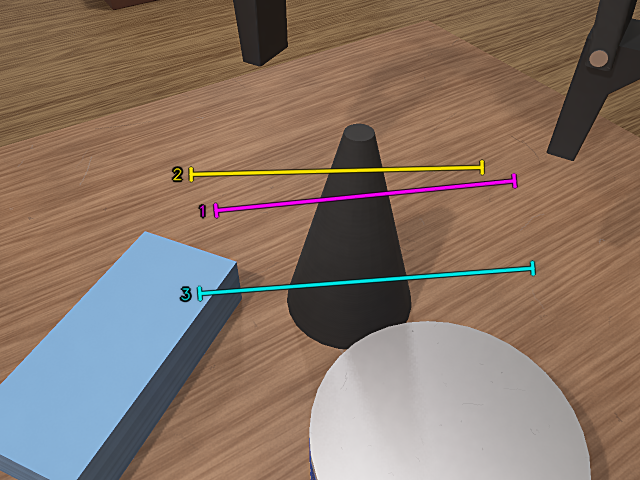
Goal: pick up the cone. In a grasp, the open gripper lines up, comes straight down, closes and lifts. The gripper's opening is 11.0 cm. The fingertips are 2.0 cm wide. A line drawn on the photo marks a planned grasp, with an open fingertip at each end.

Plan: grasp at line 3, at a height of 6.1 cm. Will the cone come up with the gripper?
No.
